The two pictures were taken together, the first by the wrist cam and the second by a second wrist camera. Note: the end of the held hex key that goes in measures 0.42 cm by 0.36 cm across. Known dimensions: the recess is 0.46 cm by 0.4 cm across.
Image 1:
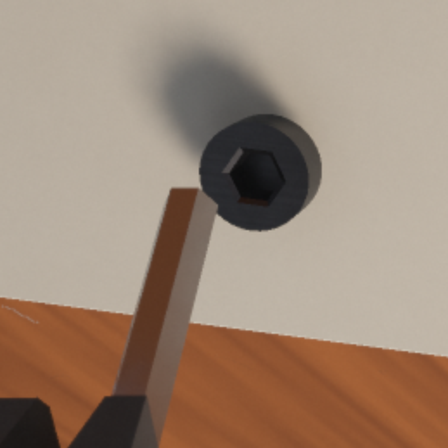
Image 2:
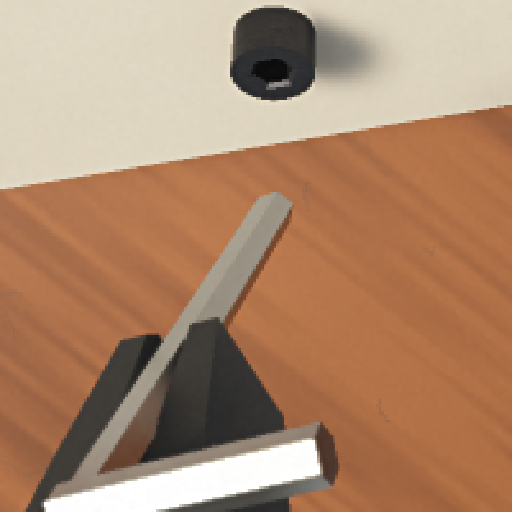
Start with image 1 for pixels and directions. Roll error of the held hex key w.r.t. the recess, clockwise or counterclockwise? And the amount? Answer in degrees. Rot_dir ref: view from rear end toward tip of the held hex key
9 degrees counterclockwise
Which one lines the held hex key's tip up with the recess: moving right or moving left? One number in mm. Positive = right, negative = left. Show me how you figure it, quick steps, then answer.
Tip at (191, 203), recess at (254, 177)
Gap along the axis ≈ 17.8 mm
Pushed straight in, it lands at (247, 168)
Its miss has a component of 6.1 px left
Scale that way ≈ 11.45 px/mm
Offset = 6.1 / 11.45 = 0.5 mm
Answer: +0.5
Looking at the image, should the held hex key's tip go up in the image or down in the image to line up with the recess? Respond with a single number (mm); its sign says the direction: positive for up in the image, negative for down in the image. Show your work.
Tip at (191, 203), recess at (254, 177)
Gap along the axis ≈ 17.8 mm
Pushed straight in, it lands at (247, 168)
Its miss has a component of 9.2 px up in the image
Scale that way ≈ 11.5 px/mm
Offset = 9.2 / 11.5 = 0.8 mm
Answer: -0.8
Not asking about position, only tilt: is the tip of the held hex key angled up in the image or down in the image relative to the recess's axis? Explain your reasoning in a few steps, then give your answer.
Tip at (191, 203)
10 mm back along its center line: (166, 299)
If it were straight, that would be at (152, 227)
The difference has a component of 77.0 px down in the image
At about 13.9 px/mm, that's 77.0 / 13.9 = 5.5 mm
Its rear end leans asin(5.5 / 10) = 33° that way, so its tip points up in the image
Answer: Up
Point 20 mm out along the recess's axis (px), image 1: (191, 218)
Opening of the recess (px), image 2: (273, 73)
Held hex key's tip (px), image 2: (275, 208)
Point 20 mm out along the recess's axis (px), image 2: (266, 222)
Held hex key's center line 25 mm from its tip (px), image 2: (203, 324)
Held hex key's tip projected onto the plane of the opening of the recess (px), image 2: (280, 76)
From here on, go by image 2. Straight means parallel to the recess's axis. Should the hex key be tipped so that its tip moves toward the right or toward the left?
Its tip should move toward the left.
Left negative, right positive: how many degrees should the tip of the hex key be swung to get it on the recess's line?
-14°
